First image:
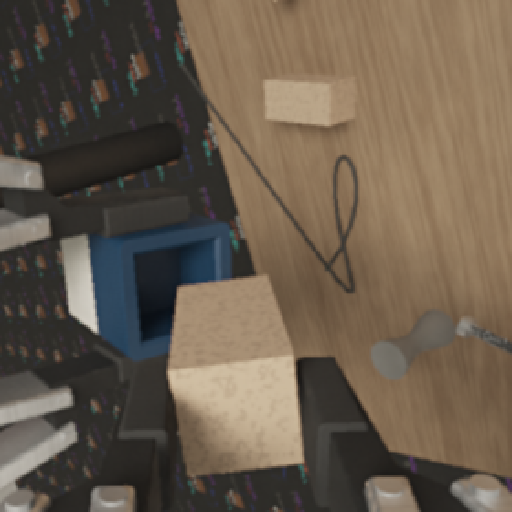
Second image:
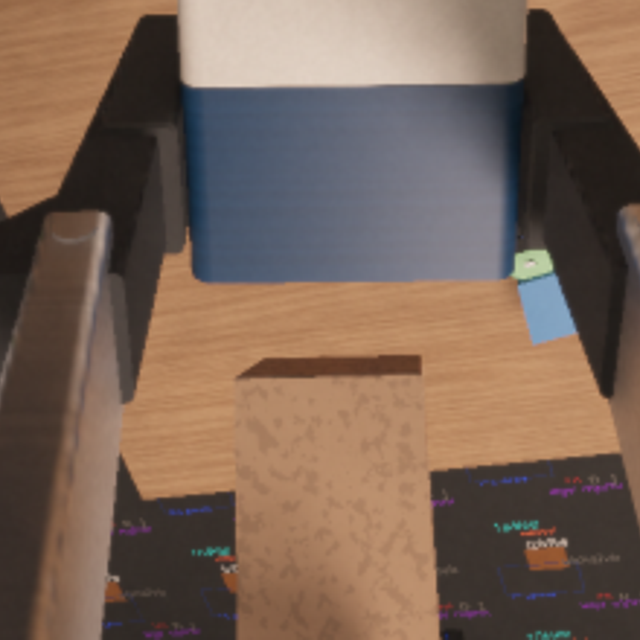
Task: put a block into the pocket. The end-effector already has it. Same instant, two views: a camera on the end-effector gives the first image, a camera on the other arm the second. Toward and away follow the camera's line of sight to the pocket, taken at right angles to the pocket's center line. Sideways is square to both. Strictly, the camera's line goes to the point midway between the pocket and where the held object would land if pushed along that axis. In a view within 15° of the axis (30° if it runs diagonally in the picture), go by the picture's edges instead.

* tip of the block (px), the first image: (228, 322)
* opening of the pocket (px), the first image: (180, 291)
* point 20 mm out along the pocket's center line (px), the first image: (211, 307)
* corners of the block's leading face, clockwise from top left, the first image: (178, 286), (267, 274), (275, 356), (191, 367)
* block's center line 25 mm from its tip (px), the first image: (231, 353)
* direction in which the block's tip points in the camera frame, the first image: [0.00, -0.38, 0.93]
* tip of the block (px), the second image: (334, 364)
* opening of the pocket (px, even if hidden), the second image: (346, 198)
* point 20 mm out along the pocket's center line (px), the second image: (347, 312)
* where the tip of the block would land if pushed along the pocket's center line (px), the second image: (333, 199)
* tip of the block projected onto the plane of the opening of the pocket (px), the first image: (180, 297)
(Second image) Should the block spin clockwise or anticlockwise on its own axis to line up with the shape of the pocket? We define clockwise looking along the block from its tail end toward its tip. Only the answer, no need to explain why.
clockwise
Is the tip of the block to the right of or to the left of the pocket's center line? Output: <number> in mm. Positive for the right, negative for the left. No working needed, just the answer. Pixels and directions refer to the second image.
-2.1
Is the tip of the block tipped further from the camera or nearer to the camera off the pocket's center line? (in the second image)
further
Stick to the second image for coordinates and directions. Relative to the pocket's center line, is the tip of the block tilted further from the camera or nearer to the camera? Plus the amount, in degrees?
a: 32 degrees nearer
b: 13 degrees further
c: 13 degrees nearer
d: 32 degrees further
d
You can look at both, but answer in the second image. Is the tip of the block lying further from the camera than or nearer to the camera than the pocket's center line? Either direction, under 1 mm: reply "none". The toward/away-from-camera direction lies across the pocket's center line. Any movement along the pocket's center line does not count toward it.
none
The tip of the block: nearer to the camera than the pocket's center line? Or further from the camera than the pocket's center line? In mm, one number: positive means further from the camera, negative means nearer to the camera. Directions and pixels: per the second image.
-0.1
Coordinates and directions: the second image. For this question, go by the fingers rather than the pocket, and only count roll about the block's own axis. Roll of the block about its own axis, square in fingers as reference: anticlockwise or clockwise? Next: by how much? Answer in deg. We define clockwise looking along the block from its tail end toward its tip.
anticlockwise, 6 degrees
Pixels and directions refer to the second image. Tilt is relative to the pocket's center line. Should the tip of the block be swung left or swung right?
It should be swung right.
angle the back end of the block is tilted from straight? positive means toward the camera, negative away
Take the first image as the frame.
+28°
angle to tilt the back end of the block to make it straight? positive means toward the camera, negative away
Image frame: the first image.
-28°
